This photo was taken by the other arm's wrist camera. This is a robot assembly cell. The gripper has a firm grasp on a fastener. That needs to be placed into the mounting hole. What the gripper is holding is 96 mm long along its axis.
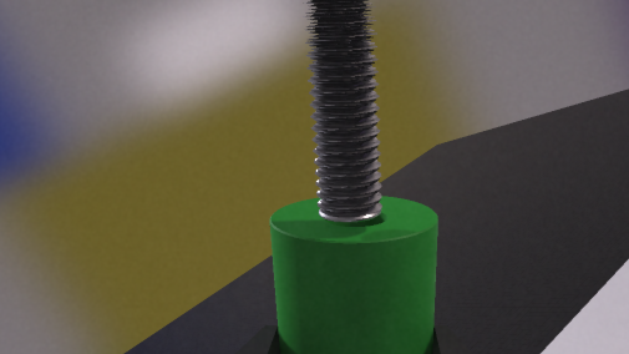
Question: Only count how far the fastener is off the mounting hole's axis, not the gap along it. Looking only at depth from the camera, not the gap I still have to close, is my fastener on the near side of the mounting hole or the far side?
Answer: It's on the near side.

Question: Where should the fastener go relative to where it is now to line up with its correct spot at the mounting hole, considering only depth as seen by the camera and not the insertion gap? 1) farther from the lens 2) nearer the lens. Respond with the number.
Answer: 1

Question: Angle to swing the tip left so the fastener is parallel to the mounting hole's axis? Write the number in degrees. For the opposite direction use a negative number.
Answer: 2

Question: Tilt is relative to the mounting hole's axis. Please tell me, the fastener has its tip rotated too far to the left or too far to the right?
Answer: Too far to the right.

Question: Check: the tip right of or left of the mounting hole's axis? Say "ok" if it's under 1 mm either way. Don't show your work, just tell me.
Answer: Left

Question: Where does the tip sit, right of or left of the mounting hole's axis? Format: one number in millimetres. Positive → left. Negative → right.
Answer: 1.5
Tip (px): (350, 213)
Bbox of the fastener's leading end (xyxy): [320, 204, 379, 222]
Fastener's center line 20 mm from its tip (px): (345, 129)
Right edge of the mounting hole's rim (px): (387, 217)
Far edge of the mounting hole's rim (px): (355, 209)
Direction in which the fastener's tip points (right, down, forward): [0.03, 0.88, 0.48]
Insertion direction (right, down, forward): [0.00, 0.89, 0.45]
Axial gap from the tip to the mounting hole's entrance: 3.7 mm
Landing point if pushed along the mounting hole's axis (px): (350, 228)
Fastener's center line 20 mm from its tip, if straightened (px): (348, 128)
